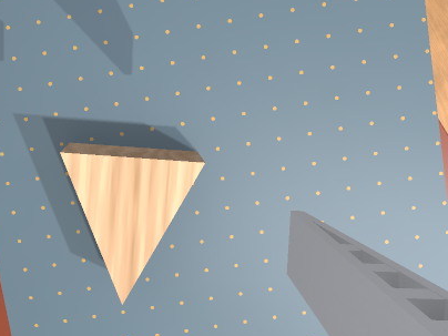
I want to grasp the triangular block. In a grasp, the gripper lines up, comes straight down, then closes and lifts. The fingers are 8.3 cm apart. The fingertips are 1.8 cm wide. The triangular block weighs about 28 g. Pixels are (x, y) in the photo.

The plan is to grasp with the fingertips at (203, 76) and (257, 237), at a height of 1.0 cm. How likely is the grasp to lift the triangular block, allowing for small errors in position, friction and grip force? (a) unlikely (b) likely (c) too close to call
a
